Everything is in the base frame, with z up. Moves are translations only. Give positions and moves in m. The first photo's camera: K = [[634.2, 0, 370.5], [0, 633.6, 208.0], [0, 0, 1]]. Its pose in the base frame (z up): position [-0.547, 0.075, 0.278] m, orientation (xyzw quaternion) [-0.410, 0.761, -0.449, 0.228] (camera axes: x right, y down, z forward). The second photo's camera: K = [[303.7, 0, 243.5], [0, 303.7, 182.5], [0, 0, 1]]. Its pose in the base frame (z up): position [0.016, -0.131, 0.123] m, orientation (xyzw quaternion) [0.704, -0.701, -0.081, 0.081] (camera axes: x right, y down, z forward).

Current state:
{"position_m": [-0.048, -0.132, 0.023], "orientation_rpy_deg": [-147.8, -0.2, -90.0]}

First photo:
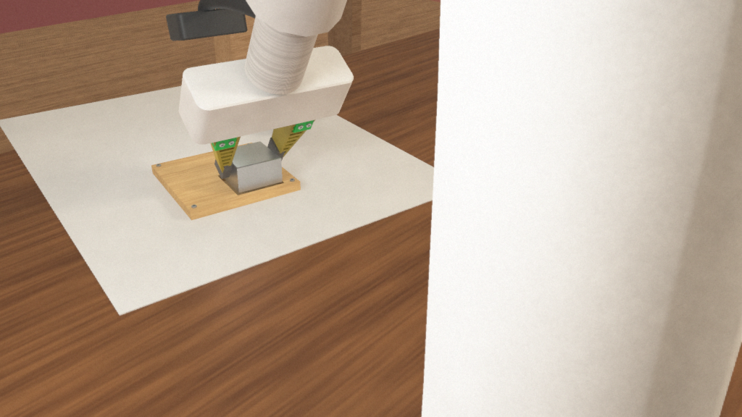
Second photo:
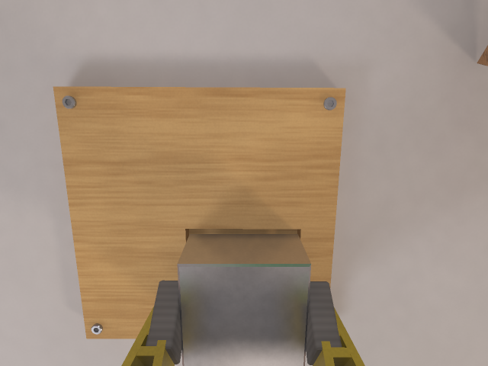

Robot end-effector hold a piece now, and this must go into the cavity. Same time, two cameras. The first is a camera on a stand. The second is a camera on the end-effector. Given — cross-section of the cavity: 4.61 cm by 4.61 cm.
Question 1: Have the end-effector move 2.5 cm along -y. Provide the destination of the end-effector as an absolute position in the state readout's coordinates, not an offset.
[-0.048, -0.157, 0.023]
